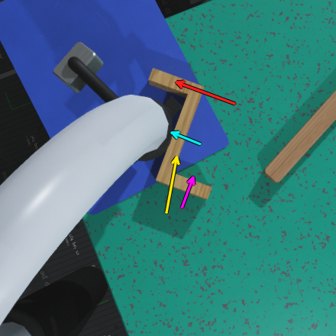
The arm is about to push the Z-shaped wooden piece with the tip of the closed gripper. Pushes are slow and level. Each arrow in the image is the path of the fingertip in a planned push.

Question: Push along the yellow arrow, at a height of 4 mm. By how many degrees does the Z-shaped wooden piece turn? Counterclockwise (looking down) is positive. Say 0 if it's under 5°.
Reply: 0

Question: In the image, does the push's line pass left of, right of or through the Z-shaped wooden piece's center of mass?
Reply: Through it

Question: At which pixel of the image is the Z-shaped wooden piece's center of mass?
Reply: (179, 134)

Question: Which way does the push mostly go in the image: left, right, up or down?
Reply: up

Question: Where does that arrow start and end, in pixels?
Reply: From (166, 212) to (176, 157)
